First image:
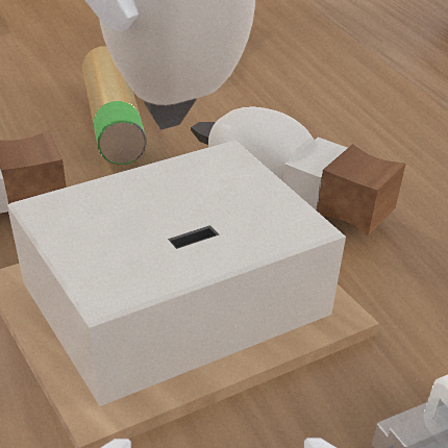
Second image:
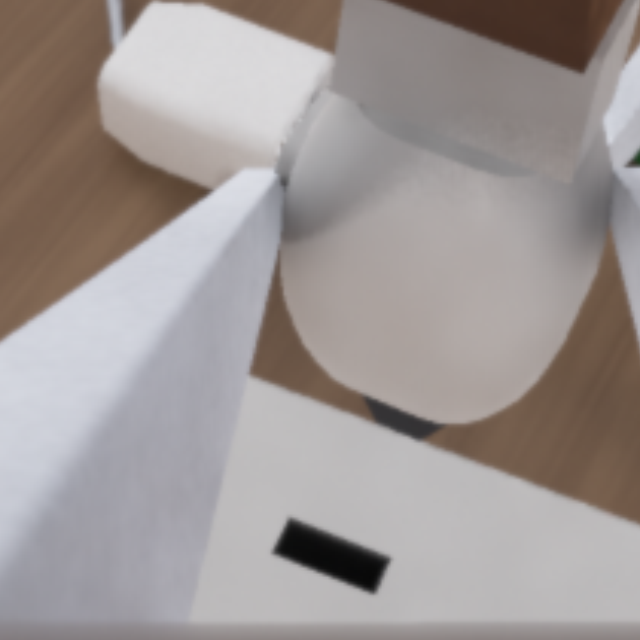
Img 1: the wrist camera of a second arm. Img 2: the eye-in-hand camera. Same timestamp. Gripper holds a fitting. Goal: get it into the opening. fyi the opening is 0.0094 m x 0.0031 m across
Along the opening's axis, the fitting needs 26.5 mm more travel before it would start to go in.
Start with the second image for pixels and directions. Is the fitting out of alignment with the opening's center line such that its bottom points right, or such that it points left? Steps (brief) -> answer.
Bottom at (400, 427)
30 mm back along its center line: (460, 156)
If it were straight, that would be at (416, 211)
The difference has a component of 42.6 px right
At about 14.45 px/mm, that's 42.6 / 14.45 = 2.9 mm
Its tail end leans asin(2.9 / 30) = 6° that way, so its bottom points left
So: Left
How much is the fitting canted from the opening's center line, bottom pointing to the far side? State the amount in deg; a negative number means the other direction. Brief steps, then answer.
If it were straight, the fitting would be seen about 29° from end-on
It's seen about 39° from end-on
Its tail end leans 39 - 29 = 10° to the far side, so its bottom points to the near side
So: -10
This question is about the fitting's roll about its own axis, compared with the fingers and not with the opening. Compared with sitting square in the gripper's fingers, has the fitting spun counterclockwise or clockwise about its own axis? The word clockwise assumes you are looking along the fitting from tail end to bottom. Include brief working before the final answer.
Across its bottom, its midline runs from (379, 418) to (422, 436)
Square in the fingers, that would run from (377, 425) to (423, 430)
So it's rolled about 22° clockwise
So: Clockwise
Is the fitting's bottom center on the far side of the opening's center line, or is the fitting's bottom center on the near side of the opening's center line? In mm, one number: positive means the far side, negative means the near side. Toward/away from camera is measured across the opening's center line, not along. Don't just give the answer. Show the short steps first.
The second image: bottom at (400, 427), opening at (331, 555)
The first image: bottom at (169, 125), opening at (193, 236)
Let g be the gap along the axis, d the offset away from the second image's camera, and s the offset to the right in the second image
s ≈ 5.3 mm
In the second image it looks 9.9 mm out along the axis: 0.42 g + 0.9 d - 0.03 s = 9.9
In the first image it looks 19.5 mm out along the axis: 0.81 g - 0.38 d - 0.45 s = 19.5
Solving: g = 26.5 mm, d = -1.2 mm
So: -1.2
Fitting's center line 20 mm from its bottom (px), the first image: (174, 21)
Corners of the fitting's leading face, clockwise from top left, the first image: (158, 126), (177, 121), (179, 124), (160, 130)
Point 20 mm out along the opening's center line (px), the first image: (194, 149)
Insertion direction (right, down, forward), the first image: [-0.02, 0.69, 0.73]
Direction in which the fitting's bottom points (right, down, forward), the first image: [-0.09, 0.53, 0.84]
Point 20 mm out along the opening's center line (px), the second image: (333, 449)
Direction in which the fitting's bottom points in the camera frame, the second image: [-0.15, 0.77, 0.62]
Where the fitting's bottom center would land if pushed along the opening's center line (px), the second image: (389, 571)
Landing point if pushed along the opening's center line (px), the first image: (171, 246)
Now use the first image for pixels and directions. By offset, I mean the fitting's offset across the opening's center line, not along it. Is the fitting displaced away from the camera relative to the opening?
No
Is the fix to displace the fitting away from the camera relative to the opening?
Yes
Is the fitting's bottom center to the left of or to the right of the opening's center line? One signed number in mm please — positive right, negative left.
-4.5
